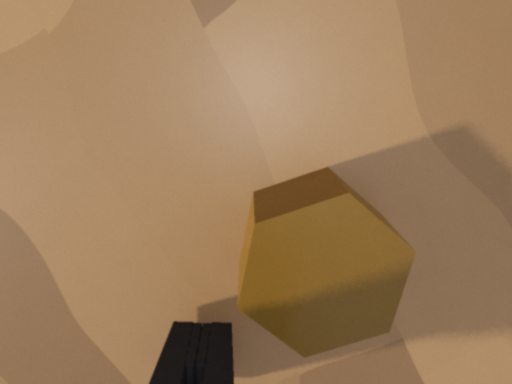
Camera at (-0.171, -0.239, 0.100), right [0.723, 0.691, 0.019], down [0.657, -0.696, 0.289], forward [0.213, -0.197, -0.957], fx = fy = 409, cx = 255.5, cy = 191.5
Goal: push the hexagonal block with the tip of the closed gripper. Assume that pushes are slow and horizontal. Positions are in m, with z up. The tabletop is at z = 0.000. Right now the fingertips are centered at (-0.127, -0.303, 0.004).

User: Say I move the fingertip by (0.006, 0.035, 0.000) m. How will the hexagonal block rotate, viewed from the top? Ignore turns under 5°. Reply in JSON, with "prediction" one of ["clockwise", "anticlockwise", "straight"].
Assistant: {"prediction": "anticlockwise"}
